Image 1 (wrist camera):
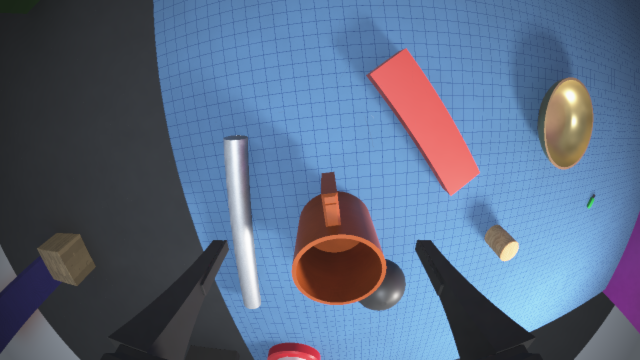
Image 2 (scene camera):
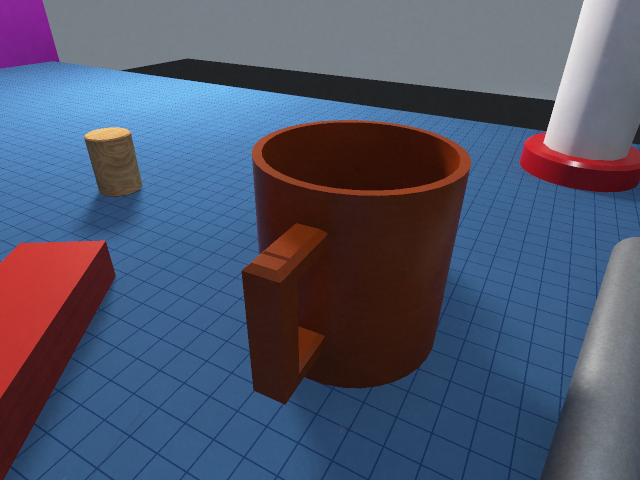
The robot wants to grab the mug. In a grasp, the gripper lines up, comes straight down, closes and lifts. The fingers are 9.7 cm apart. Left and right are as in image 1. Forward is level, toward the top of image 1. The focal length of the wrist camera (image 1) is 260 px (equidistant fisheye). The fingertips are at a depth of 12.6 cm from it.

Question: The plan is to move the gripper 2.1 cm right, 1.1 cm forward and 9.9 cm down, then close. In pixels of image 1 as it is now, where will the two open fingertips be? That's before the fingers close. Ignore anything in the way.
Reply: [288, 166] and [403, 166]

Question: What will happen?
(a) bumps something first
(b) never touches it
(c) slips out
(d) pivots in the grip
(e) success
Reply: b
